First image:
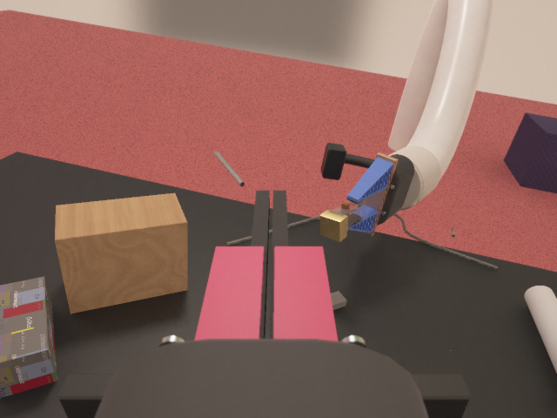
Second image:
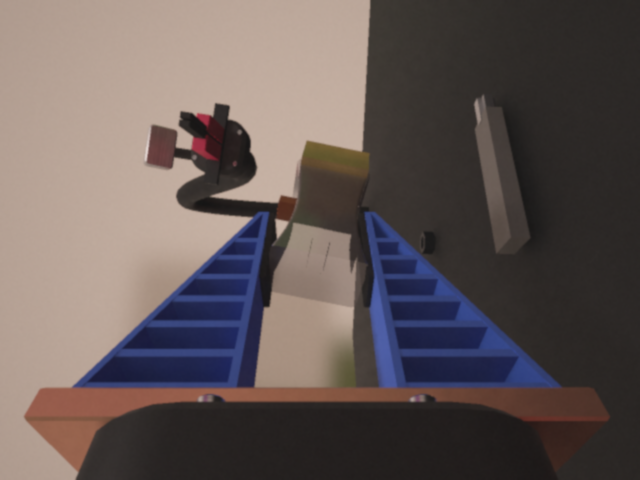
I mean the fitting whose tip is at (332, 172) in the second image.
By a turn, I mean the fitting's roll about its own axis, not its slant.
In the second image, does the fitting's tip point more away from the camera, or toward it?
Away

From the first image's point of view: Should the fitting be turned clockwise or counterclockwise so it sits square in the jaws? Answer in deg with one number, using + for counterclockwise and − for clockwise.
-9.4

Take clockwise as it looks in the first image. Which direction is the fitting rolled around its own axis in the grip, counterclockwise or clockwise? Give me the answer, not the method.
Counterclockwise

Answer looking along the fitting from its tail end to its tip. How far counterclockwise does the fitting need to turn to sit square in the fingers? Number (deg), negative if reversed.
+9.4

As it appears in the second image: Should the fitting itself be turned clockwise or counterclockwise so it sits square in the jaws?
Counterclockwise
